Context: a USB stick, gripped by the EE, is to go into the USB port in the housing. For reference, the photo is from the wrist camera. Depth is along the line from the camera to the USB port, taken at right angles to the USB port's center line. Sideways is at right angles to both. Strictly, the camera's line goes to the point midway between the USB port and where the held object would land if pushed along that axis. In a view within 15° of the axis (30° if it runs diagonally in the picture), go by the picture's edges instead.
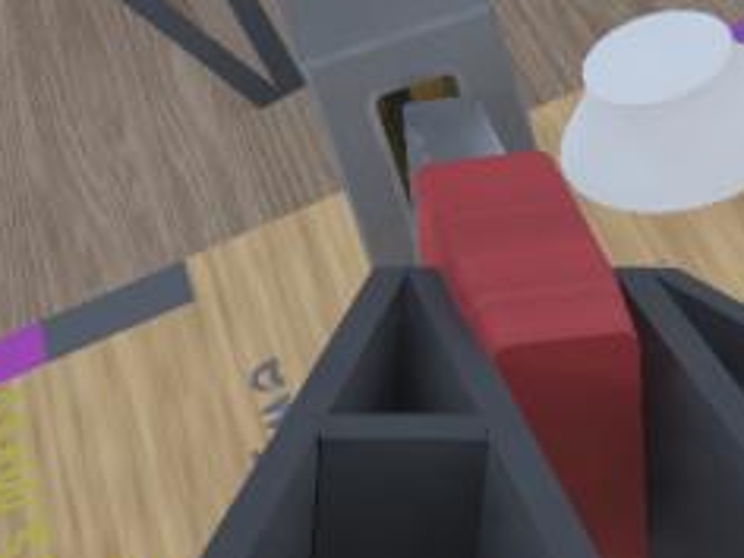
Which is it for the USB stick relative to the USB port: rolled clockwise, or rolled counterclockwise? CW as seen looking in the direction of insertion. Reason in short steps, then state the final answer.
Across its tip, its midline runs from (409, 189) to (482, 180)
Matched to the USB port, that would run from (410, 195) to (481, 173)
So it's rolled about 12° clockwise
Final answer: Clockwise
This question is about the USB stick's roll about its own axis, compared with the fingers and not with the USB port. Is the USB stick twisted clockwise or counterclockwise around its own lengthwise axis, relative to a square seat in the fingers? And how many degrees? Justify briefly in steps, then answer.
Across its tip, its midline runs from (409, 189) to (482, 180)
Square in the fingers, that would run from (409, 184) to (482, 184)
So it's rolled about 8° counterclockwise
Final answer: 8° counterclockwise
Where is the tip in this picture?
(445, 184)
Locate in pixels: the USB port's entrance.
(441, 170)
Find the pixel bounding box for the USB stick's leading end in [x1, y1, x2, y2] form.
[402, 92, 488, 273]
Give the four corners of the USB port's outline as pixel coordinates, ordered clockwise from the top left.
(372, 97), (453, 71), (508, 242), (429, 266)
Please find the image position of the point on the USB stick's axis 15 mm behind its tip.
(501, 312)
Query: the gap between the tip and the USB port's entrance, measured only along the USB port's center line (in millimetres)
1.9
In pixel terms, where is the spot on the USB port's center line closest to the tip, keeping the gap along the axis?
(447, 185)
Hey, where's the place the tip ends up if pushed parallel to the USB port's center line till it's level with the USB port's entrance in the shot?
(439, 169)
